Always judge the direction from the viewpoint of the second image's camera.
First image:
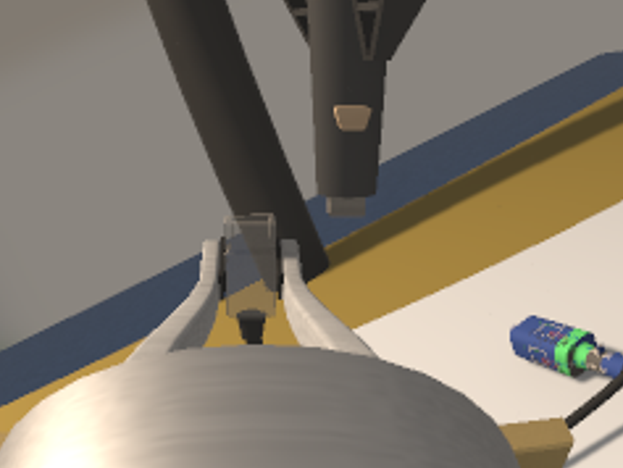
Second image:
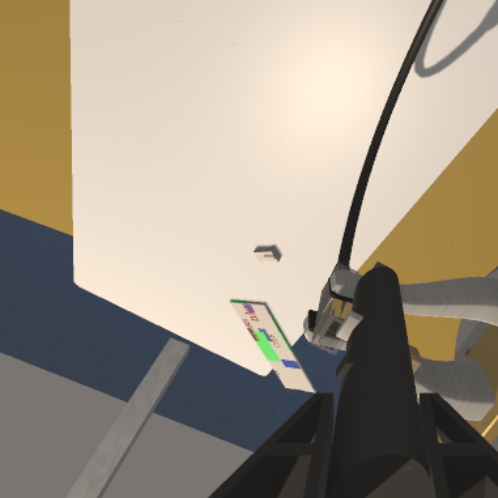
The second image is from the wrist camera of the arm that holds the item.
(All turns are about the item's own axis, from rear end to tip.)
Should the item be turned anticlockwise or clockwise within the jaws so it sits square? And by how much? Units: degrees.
30° anticlockwise

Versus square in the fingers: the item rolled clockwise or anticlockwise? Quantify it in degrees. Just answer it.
30° clockwise
